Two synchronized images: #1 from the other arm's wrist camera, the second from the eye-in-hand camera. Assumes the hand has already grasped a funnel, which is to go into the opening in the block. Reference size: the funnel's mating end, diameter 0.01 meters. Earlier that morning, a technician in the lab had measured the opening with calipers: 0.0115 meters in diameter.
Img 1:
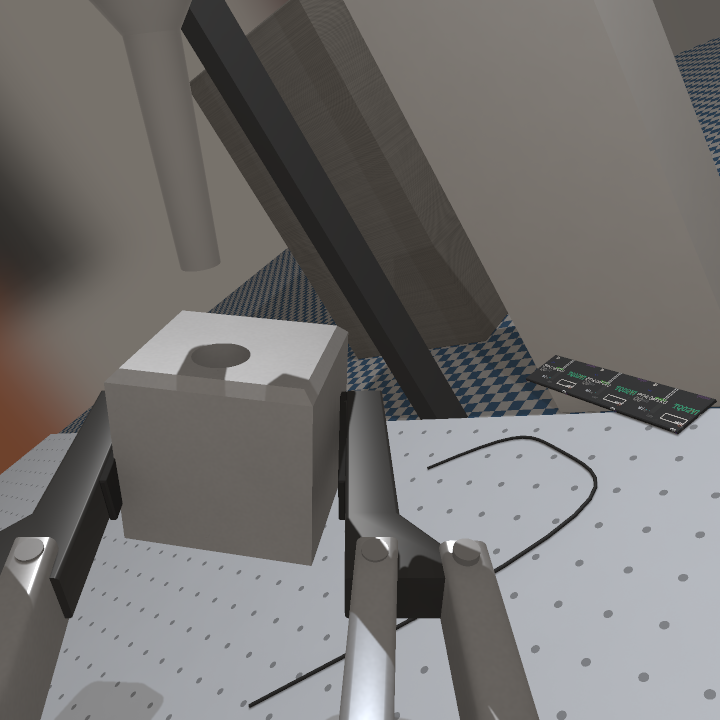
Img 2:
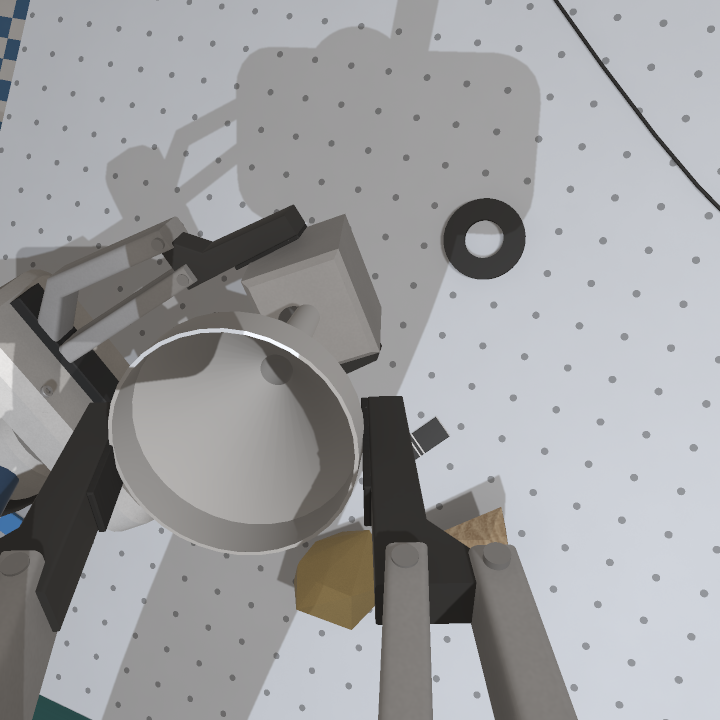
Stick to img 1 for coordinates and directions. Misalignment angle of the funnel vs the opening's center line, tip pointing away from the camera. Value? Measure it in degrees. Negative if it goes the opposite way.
-2

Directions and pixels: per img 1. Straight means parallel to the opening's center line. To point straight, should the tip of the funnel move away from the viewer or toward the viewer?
away

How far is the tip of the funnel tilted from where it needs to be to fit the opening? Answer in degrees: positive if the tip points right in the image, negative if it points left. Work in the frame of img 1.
+8°

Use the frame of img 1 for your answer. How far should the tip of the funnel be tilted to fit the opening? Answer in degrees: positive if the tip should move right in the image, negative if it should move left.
-8°

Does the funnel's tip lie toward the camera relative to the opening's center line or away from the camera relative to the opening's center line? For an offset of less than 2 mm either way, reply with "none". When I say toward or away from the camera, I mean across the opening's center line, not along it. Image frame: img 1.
Away

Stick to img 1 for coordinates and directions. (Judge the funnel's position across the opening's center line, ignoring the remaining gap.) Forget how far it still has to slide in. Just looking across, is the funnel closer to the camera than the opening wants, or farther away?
farther away
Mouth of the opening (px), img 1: (221, 355)
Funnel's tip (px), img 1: (200, 264)
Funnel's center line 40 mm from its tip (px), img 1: (154, 47)
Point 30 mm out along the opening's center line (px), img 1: (212, 202)
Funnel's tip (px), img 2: (307, 316)
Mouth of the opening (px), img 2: (295, 321)
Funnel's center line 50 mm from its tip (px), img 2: (269, 382)
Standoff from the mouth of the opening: 15 mm
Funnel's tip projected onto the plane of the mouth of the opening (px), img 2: (312, 296)
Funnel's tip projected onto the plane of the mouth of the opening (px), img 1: (205, 334)

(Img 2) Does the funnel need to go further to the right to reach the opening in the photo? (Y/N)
N

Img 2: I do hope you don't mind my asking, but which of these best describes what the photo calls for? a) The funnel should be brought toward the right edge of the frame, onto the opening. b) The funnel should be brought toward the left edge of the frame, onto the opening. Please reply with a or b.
b

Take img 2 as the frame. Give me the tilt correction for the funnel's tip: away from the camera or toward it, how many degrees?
Toward the camera, 6°

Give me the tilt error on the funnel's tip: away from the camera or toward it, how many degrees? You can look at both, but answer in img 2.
Away from the camera, 6°

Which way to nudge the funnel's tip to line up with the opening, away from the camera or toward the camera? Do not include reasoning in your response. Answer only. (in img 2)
Away

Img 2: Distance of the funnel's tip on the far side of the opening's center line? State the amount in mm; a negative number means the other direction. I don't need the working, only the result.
-11
